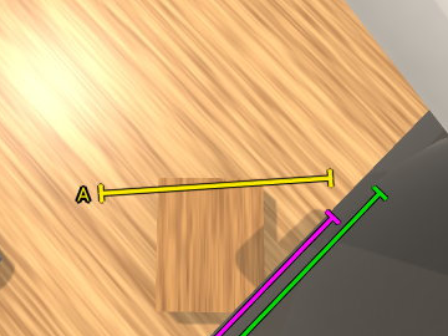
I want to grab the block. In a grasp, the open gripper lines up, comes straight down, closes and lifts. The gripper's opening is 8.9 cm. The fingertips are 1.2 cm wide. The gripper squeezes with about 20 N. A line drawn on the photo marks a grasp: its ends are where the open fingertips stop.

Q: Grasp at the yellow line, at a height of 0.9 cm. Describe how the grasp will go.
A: It's held firmly, and lifts cleanly.
